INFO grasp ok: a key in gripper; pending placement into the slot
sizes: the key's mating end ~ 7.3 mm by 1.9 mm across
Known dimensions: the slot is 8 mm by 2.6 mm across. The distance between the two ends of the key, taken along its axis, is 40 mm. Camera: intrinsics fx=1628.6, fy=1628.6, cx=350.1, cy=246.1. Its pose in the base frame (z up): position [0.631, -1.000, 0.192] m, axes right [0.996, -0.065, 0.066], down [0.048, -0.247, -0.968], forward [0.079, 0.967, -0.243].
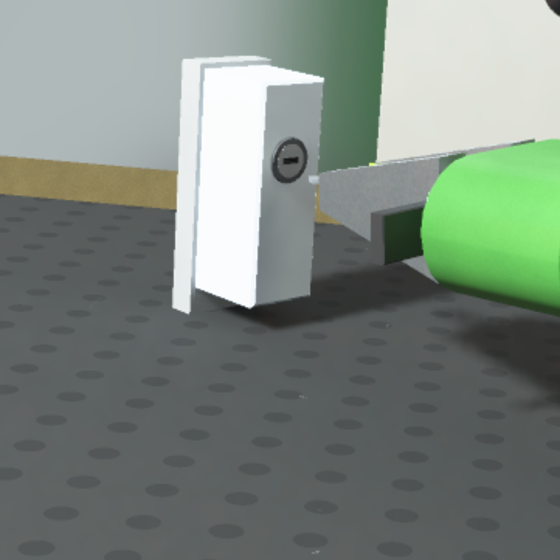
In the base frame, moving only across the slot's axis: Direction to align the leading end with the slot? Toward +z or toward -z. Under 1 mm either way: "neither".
+z

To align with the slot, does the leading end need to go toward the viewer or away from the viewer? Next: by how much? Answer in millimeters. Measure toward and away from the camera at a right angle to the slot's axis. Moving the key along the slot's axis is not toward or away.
toward, 0.9 mm

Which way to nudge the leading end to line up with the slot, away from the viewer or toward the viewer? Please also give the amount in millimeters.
toward, 0.9 mm

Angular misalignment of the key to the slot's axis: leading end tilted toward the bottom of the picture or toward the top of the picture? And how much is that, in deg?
Can't tell exactly from this view: somewhere between 23° up and 5° down. A closer look or another angle would help.

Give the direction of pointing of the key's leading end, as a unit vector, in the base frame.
[-0.59, 0.81, -0.05]

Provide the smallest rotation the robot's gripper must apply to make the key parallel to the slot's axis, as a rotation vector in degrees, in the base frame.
[2, 2, 3]

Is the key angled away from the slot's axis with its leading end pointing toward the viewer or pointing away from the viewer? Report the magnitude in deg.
Unclear from this view: probably between 0° and 28° away. I'd look again from closer, or from another side.

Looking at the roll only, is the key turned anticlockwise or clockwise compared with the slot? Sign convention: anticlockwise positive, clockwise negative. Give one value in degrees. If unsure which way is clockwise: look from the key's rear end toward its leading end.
3

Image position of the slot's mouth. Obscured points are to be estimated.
(290, 160)

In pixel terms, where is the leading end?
(310, 178)

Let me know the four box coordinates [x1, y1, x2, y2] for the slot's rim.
[282, 156, 298, 164]

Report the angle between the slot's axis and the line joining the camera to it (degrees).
43°

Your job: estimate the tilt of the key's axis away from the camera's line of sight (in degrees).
40°

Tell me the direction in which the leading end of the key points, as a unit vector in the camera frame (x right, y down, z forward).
[-0.64, -0.18, 0.74]

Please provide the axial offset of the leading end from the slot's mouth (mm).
12.6 mm

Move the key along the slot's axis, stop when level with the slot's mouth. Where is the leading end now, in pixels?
(289, 172)
